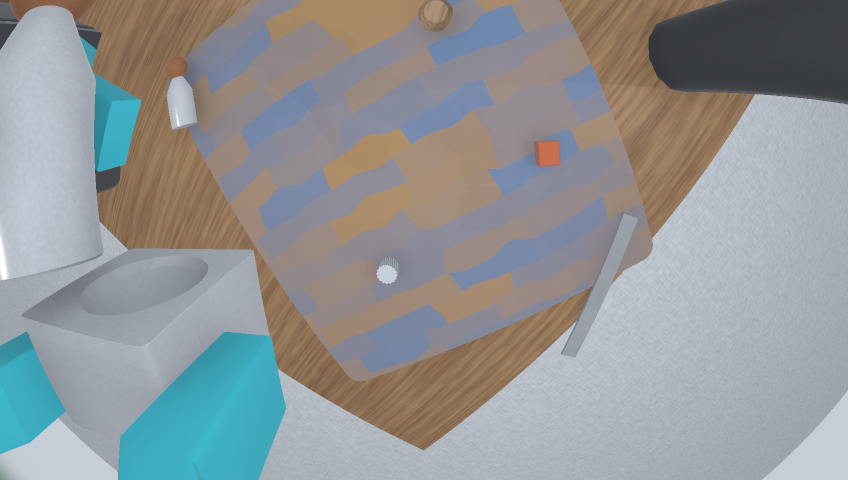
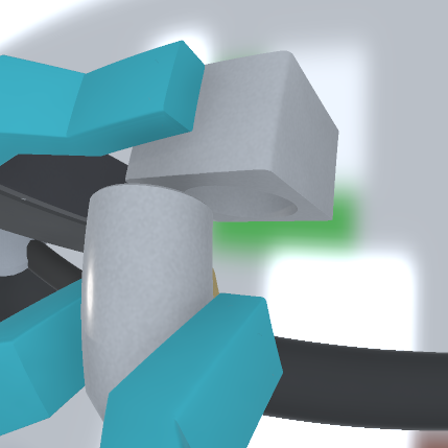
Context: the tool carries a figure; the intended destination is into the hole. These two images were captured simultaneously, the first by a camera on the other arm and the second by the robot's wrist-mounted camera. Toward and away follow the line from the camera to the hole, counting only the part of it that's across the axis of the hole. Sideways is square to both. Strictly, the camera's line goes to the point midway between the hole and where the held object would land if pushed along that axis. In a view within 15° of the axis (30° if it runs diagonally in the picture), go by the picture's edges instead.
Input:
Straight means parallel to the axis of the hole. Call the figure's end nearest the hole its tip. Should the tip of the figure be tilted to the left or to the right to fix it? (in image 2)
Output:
The tip should be tilted to the right.
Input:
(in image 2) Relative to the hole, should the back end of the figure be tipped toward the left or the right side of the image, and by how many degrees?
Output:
Toward the left side, 4 degrees
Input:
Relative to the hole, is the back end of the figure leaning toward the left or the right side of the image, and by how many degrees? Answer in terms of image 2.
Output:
Toward the right side, 4 degrees
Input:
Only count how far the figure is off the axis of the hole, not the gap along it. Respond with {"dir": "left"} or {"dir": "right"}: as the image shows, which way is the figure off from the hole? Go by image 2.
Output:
{"dir": "left"}
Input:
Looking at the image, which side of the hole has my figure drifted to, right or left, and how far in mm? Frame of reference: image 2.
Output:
Left, 19.0 mm
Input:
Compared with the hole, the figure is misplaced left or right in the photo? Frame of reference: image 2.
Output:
Left
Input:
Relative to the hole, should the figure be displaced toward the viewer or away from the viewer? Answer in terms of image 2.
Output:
Away from the viewer
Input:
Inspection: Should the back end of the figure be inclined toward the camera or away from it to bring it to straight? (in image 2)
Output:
The back end should be inclined 8° away from the camera.
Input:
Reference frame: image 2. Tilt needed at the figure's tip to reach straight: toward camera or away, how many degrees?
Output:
Toward, 8°
